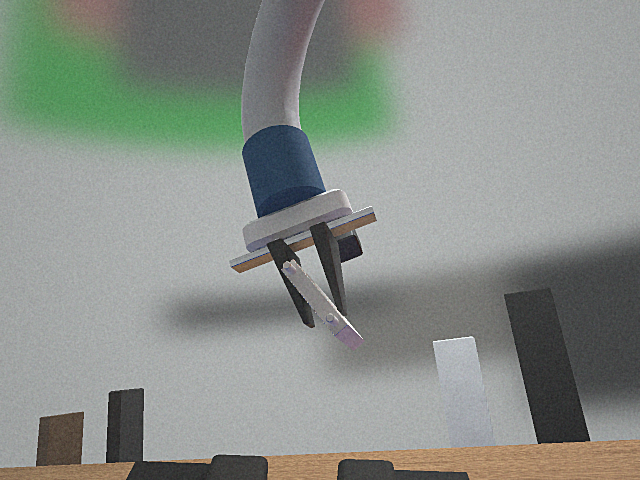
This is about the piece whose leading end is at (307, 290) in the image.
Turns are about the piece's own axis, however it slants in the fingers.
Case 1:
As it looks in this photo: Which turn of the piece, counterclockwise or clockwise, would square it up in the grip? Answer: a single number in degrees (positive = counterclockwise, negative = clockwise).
-22.0
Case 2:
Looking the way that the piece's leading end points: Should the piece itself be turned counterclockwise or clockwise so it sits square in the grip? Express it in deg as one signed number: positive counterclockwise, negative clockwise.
22.0
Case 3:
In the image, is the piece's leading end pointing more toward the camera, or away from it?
toward
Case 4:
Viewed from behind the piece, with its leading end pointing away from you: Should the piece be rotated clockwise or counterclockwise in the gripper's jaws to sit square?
counterclockwise
